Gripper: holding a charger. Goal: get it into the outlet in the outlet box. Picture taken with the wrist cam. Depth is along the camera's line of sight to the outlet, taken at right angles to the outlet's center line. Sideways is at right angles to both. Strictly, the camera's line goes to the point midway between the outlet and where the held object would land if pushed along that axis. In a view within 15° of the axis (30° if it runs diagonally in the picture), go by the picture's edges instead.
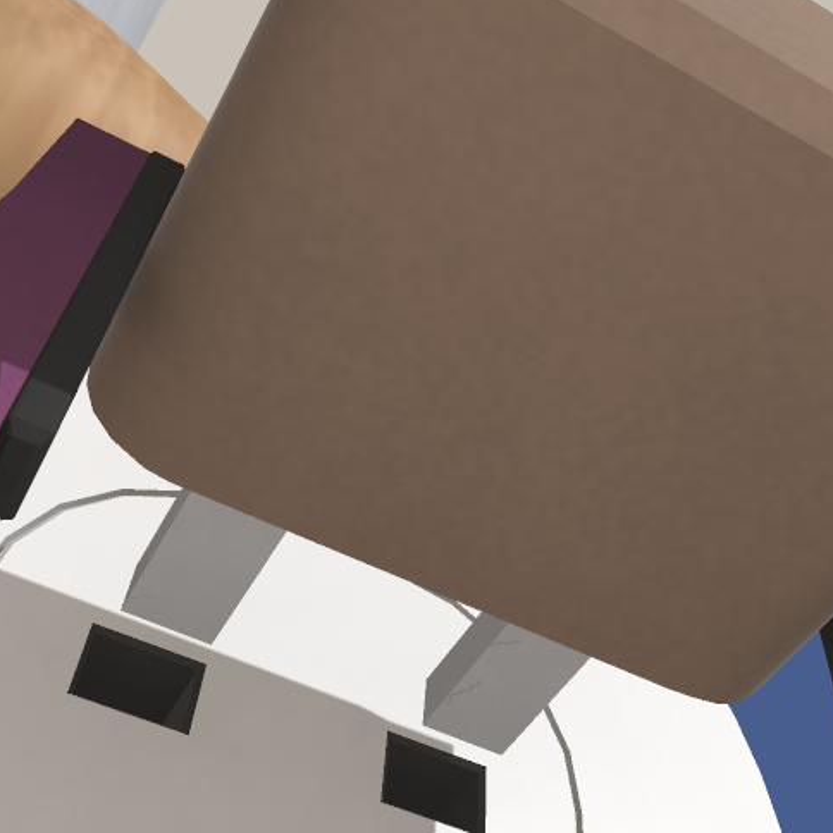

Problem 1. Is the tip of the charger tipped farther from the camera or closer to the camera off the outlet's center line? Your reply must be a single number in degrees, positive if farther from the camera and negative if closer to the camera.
0.3
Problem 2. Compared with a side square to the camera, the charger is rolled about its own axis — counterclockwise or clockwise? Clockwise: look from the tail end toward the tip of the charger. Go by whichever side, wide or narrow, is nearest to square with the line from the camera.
Counterclockwise
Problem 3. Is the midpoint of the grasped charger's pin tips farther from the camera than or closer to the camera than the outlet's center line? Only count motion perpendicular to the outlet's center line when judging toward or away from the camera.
Farther
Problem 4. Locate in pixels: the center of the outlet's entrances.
(293, 732)
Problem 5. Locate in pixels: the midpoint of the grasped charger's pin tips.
(320, 667)
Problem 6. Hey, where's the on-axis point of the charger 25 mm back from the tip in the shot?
(502, 422)
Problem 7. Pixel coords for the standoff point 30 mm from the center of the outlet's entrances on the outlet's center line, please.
(517, 435)
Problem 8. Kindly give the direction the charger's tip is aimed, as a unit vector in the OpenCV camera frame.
[-0.51, 0.72, 0.48]
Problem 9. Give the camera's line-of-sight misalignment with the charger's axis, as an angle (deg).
43.8
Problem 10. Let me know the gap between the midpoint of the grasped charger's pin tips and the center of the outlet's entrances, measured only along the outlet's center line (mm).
3
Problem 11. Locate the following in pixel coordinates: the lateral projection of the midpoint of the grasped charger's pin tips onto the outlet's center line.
(314, 705)
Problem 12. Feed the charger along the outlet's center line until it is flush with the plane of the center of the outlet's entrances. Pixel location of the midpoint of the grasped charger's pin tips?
(300, 694)
